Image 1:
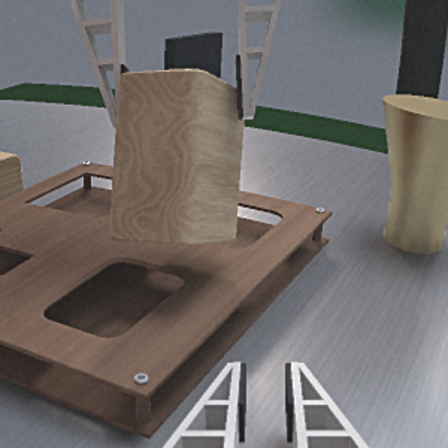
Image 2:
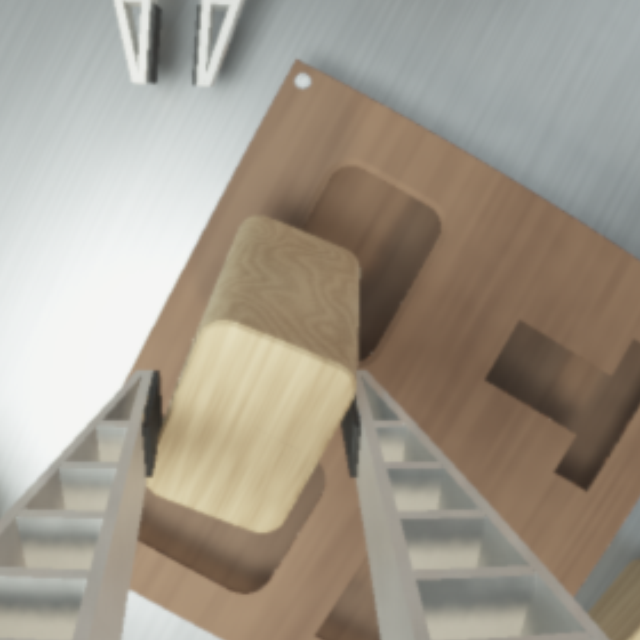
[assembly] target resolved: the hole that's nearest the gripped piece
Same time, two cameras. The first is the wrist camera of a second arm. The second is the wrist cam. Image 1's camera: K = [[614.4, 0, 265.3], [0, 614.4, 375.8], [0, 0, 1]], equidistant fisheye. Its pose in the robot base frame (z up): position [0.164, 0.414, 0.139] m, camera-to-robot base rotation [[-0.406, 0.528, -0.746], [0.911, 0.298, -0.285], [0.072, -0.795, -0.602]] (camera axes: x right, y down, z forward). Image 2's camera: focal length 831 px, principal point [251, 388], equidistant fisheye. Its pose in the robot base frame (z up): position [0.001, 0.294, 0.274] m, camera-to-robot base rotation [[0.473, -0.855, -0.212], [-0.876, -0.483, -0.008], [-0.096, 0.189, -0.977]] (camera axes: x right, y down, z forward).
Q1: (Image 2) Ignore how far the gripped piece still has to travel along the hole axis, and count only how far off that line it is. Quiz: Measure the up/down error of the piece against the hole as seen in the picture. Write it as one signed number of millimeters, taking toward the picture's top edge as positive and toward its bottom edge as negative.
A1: -12.5 mm
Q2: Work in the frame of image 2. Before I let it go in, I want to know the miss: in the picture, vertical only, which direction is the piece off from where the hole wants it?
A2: Down
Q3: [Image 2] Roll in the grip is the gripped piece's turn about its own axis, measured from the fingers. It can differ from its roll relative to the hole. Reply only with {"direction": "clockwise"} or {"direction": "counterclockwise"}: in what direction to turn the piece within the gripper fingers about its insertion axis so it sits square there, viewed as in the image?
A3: {"direction": "counterclockwise"}
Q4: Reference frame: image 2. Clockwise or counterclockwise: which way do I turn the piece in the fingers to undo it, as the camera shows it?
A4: counterclockwise
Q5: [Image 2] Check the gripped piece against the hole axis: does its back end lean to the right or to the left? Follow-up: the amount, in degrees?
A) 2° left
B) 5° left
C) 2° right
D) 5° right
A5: A
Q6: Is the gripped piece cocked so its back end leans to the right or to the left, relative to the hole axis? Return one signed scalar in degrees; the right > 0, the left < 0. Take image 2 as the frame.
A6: -2
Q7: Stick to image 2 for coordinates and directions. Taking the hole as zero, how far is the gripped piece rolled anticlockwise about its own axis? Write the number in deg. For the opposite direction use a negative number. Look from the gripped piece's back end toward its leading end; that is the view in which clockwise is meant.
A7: 5
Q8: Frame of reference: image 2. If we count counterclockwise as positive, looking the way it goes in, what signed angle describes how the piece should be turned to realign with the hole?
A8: -5°
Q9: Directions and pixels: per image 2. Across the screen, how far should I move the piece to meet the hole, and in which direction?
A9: 23.4 mm to the right
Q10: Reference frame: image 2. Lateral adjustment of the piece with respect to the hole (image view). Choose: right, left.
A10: Right
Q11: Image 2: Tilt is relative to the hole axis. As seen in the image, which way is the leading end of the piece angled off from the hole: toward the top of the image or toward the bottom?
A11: top
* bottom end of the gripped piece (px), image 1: [175, 239]
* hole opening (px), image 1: [115, 293]
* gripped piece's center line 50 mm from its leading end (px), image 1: [184, 115]
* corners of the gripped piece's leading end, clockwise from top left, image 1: [106, 239], [166, 235], [237, 240], [188, 245]
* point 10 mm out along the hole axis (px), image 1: [114, 271]
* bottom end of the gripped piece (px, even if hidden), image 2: [272, 309]
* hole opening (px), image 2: [353, 264]
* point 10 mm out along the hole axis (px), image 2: [354, 265]
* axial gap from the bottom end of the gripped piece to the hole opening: 17.7 mm
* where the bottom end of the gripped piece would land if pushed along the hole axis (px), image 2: [276, 303]
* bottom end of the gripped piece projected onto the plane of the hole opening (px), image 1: [175, 278]
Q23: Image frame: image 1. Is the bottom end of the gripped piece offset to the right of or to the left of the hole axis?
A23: right
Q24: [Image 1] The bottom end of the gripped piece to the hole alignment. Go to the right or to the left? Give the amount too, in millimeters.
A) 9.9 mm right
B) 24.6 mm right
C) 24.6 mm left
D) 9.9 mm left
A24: C
